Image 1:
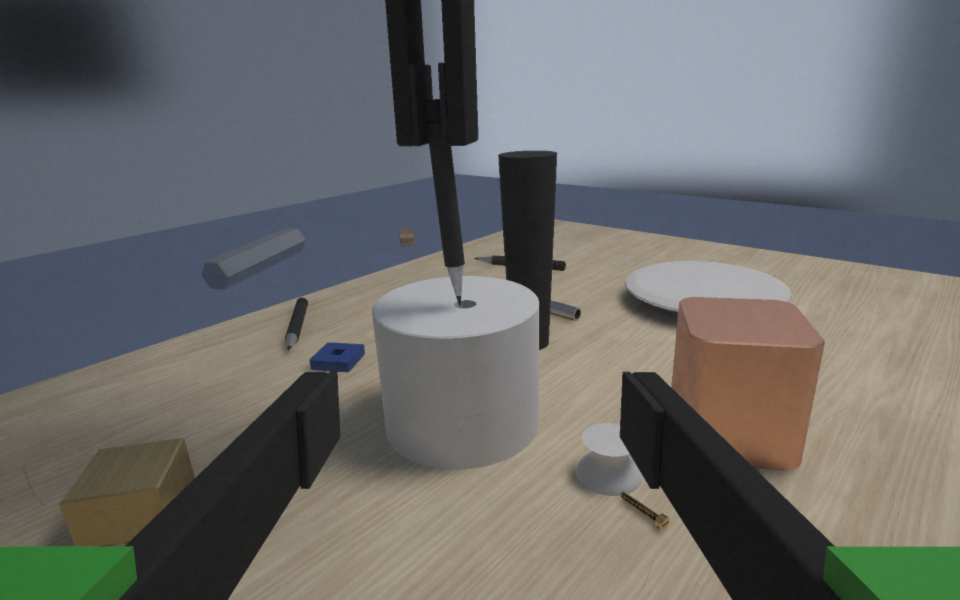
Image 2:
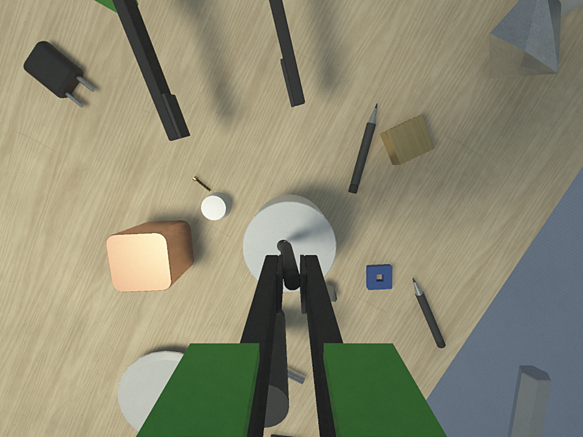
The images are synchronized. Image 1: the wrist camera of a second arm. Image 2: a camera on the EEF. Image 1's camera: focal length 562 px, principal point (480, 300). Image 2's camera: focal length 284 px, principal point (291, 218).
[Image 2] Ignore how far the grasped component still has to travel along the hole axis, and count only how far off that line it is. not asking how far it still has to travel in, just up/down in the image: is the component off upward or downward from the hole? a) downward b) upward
b
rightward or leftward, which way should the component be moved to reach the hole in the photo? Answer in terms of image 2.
leftward
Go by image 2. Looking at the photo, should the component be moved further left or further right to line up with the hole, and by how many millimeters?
Further left, 1.3 mm
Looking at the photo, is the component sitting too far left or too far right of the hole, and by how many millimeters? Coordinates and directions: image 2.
Too far right, 1.3 mm
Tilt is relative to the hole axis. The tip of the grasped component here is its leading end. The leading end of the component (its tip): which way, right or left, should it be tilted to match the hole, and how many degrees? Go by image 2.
Right, 3°
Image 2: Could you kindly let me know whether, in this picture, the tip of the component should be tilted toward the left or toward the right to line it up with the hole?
The tip should be tilted toward the right.
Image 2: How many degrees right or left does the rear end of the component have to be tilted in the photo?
3° left.
